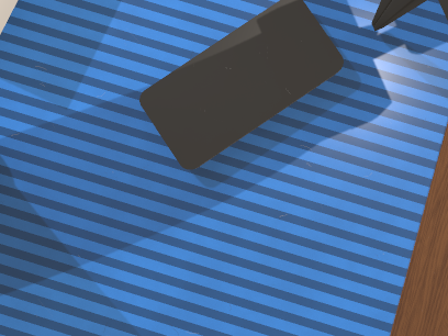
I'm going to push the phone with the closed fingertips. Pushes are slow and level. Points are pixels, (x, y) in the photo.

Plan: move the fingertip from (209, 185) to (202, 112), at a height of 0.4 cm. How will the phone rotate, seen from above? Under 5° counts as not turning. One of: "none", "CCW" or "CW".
CW
